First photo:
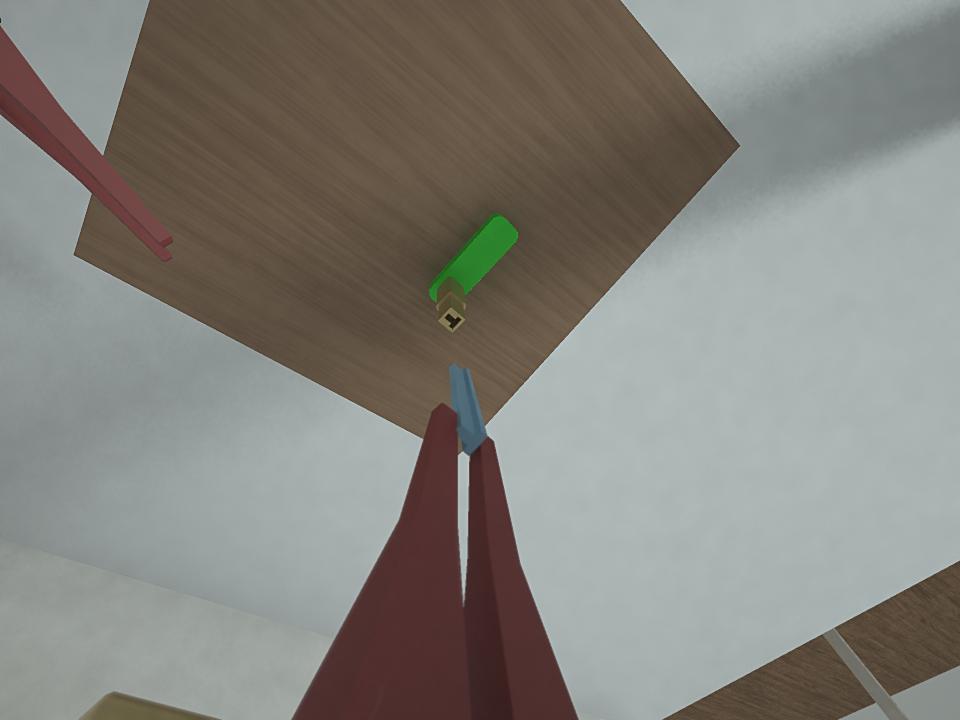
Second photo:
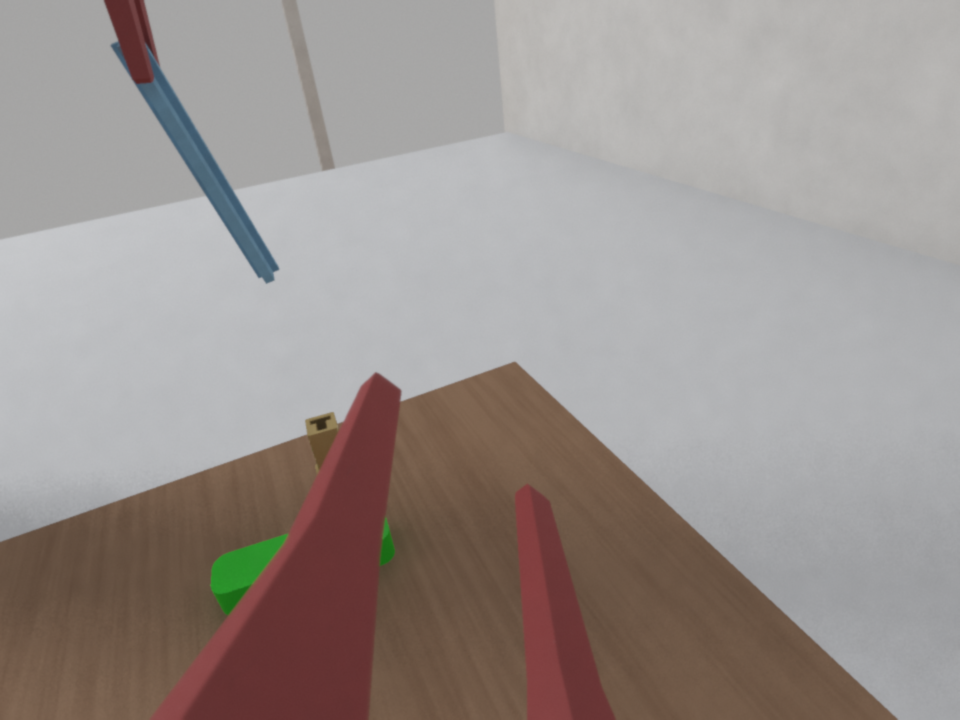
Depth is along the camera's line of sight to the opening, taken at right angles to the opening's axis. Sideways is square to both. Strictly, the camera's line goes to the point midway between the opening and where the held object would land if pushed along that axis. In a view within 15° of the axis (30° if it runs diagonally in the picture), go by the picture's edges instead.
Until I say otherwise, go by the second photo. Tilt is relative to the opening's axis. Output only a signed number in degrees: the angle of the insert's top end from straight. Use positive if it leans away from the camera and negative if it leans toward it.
-9

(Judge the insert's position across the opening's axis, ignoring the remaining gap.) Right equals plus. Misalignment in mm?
-2 mm

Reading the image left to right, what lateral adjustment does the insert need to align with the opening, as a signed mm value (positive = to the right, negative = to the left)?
+2 mm

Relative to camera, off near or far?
Far

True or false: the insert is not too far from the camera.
False

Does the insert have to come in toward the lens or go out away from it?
in

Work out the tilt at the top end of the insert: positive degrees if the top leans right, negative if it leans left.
-12°
